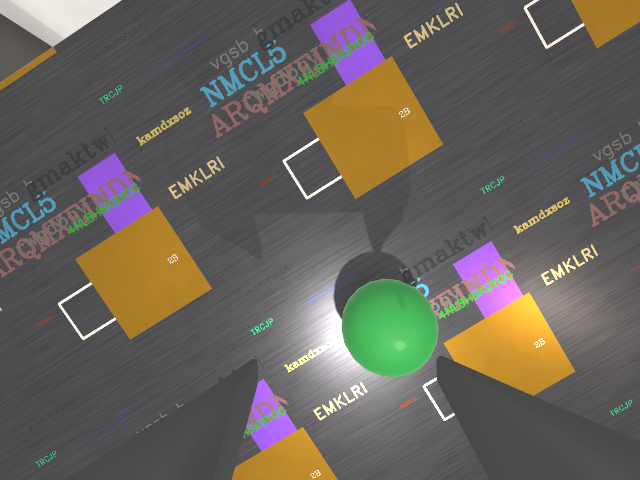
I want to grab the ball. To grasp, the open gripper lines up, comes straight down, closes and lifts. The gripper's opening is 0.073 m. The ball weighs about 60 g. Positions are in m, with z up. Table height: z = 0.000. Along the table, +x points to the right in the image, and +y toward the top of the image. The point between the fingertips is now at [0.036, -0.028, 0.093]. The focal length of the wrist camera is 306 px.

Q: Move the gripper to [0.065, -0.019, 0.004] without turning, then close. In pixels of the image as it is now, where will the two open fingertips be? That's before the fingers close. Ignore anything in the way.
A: [324, 295] and [429, 293]

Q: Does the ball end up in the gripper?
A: Yes

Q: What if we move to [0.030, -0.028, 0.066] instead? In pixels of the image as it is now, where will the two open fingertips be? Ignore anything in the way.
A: [256, 344] and [404, 341]

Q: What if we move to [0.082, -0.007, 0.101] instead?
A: [375, 328] and [569, 324]
